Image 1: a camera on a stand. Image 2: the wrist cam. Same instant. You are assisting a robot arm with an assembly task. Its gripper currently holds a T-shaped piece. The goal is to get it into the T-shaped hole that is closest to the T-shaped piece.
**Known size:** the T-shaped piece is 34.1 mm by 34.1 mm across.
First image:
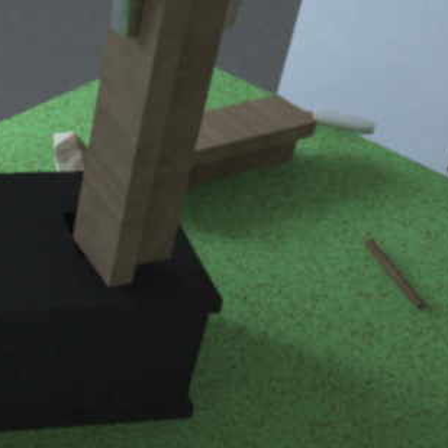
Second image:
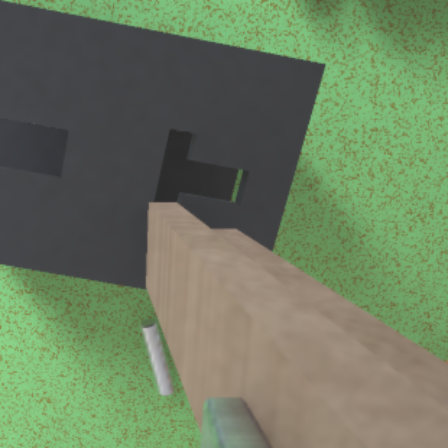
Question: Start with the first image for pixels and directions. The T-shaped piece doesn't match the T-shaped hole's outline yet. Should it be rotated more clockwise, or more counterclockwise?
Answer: It should be rotated more clockwise.
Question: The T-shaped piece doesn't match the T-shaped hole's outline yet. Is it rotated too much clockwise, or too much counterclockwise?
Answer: It's rotated too much counterclockwise.
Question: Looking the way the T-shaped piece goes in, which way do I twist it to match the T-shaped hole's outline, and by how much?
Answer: Clockwise, 10°
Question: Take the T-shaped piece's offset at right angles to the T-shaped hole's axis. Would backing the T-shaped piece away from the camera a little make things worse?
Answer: No
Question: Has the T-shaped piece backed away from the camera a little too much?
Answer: No
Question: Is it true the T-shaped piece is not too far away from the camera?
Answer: Yes
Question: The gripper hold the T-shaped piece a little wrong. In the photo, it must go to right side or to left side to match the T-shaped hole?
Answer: Left side
